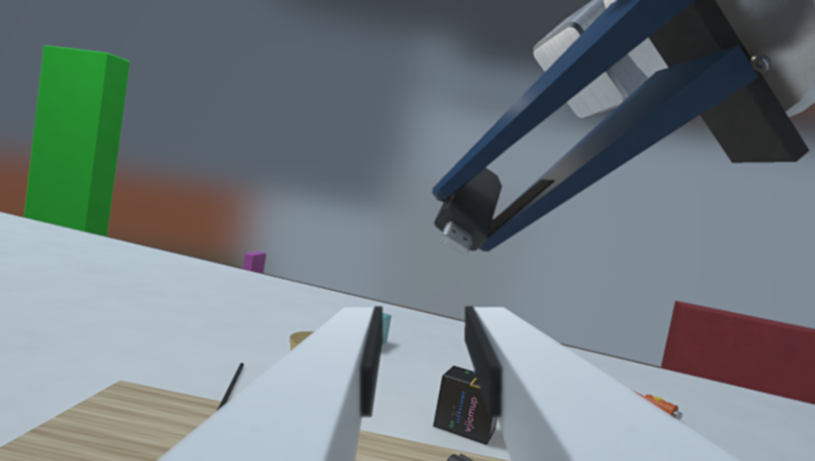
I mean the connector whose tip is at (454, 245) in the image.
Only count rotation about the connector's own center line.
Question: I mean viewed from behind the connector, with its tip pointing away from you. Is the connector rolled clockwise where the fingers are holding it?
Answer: Yes

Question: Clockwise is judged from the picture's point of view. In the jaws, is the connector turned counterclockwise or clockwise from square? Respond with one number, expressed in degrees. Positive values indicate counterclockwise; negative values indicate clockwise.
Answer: +17.1

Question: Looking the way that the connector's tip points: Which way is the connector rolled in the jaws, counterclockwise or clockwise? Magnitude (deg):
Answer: Clockwise, 17.1°

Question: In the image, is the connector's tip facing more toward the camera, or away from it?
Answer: Toward

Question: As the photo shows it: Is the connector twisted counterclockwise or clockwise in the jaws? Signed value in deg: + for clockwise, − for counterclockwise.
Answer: -17.1
